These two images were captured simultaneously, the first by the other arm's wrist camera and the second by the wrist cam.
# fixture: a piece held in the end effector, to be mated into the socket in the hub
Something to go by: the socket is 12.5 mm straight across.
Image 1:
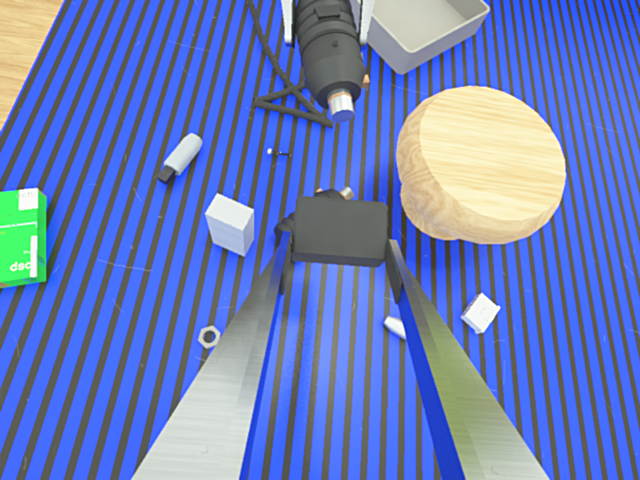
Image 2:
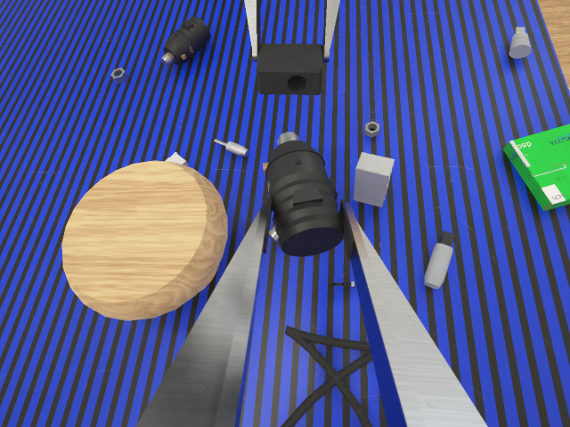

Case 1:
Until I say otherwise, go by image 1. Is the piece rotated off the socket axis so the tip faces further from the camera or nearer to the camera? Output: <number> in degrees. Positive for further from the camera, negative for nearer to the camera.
-0.4
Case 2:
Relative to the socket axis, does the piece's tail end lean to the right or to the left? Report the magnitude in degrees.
13.2° left
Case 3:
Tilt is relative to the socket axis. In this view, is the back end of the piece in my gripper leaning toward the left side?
Yes
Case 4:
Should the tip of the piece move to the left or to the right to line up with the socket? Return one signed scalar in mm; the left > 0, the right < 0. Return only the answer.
+3.3
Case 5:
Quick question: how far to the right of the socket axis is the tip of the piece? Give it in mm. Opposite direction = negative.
+3.3
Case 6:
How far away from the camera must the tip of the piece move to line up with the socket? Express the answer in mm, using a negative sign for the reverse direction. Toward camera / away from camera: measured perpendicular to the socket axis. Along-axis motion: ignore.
-0.4
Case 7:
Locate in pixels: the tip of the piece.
(342, 116)
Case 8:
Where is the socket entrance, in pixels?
(330, 204)
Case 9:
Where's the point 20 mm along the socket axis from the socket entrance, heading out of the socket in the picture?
(332, 164)
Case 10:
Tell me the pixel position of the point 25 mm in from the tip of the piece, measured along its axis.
(334, 73)
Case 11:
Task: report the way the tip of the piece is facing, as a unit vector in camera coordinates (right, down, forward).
[0.16, 0.95, -0.26]
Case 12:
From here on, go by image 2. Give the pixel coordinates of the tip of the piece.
(287, 139)
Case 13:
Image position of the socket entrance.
(297, 84)
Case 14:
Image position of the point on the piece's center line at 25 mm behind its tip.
(296, 174)
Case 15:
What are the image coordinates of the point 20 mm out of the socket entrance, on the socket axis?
(295, 105)
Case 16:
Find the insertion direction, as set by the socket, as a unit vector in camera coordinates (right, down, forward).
[0.06, -0.85, 0.52]
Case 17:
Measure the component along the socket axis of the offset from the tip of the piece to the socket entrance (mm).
46.8
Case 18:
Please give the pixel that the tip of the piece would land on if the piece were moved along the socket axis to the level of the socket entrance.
(291, 84)
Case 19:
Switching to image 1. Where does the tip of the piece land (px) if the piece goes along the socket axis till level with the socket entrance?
(337, 205)
